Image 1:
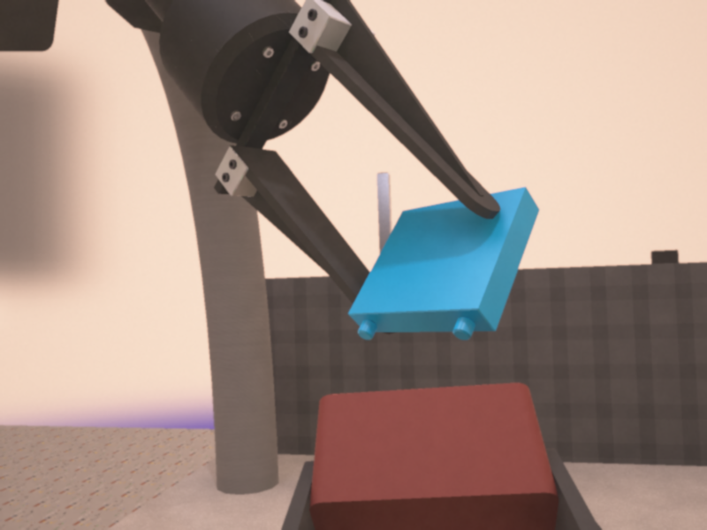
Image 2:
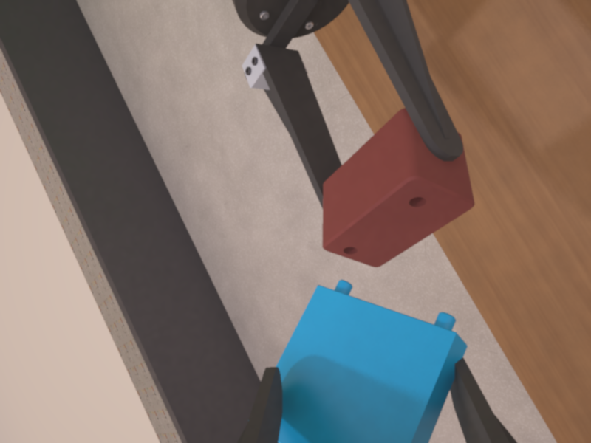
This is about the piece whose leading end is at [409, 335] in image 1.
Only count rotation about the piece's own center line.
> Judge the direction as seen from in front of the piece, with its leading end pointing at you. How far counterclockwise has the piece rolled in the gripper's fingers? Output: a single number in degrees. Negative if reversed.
-28
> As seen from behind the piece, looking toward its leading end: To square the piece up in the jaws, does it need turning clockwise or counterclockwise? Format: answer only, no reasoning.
Clockwise
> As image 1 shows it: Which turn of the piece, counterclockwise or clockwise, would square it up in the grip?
Counterclockwise
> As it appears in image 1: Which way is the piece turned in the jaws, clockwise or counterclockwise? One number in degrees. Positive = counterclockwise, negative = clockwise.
-28
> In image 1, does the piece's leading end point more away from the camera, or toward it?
Toward
